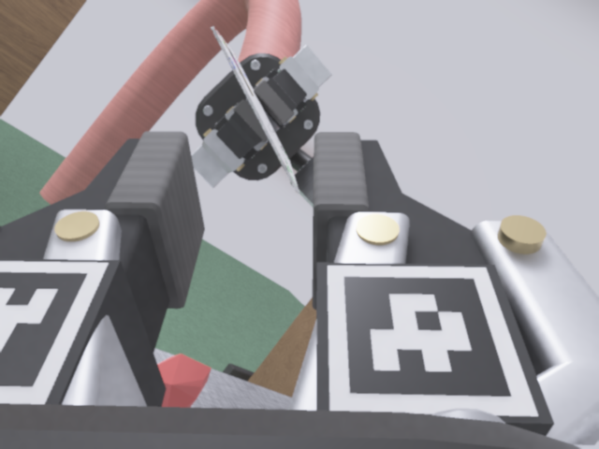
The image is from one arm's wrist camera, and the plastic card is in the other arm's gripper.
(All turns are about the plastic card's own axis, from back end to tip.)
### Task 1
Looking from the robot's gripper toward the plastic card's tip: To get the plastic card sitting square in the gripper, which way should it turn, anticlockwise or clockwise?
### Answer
Clockwise

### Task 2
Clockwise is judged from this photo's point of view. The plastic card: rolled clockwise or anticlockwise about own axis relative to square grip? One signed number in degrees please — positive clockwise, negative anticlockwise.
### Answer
+15

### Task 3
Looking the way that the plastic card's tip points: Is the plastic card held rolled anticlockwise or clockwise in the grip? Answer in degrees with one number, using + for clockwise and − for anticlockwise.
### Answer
-15

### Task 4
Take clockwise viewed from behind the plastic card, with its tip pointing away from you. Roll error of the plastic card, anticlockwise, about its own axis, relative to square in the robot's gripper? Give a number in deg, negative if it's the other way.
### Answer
+15
